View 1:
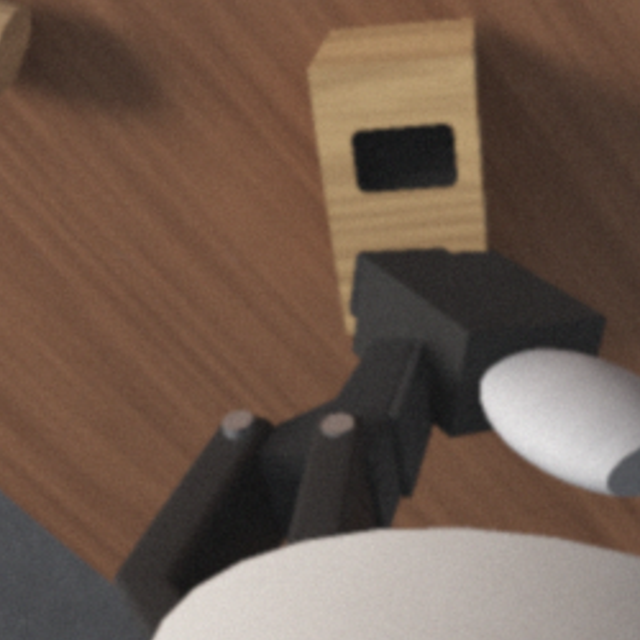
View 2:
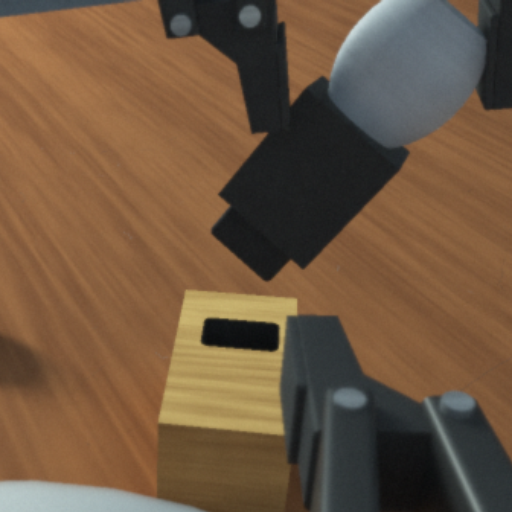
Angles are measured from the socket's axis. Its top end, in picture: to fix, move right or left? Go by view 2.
left

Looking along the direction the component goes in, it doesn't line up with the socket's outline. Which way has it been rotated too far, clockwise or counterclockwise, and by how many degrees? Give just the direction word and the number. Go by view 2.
clockwise 17

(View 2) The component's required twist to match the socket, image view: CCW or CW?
CCW

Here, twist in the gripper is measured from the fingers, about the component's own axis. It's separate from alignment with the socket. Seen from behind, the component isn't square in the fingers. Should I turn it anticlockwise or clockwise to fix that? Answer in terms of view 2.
anticlockwise

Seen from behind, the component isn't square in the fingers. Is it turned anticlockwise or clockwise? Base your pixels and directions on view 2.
clockwise

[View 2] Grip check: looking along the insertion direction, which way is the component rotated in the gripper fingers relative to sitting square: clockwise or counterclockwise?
Clockwise

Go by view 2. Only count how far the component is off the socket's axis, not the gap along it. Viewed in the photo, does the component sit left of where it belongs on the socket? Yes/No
Yes

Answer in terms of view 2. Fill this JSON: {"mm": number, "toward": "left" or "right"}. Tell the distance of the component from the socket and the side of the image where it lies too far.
{"mm": 0.8, "toward": "left"}

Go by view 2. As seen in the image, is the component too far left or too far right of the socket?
Too far left

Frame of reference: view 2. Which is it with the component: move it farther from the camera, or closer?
Move it farther from the camera, 11.7 mm.

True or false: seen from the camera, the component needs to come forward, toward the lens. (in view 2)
False

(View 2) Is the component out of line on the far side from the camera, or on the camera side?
On the camera side, 11.7 mm.
